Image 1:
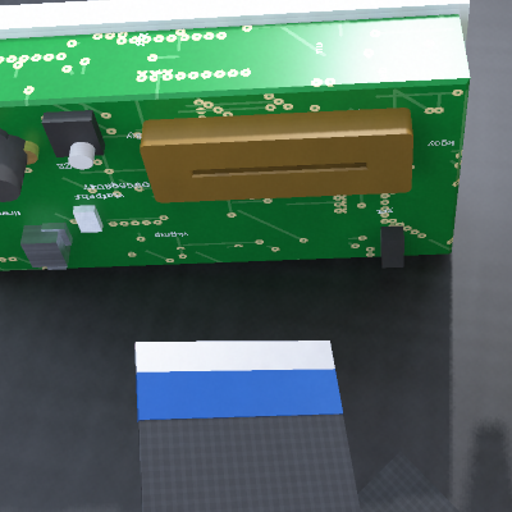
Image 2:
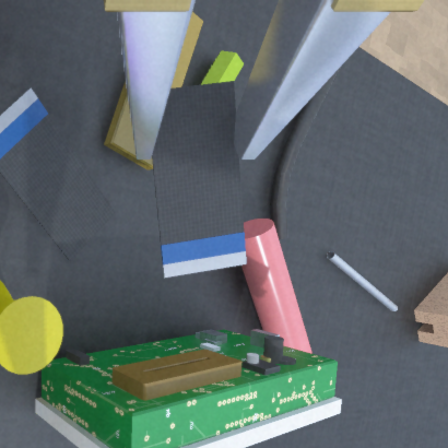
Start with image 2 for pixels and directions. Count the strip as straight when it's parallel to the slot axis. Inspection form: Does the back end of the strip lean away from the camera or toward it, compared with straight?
The back end leans 4.1° toward the camera.

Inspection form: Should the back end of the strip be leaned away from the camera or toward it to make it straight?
The back end should be leaned 4.1° away from the camera.

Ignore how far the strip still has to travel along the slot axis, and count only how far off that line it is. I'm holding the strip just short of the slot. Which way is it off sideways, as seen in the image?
Right.

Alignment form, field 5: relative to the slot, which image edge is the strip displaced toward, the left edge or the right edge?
Right edge

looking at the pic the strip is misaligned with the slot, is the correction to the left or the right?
to the left

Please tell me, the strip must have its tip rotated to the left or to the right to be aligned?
To the left.
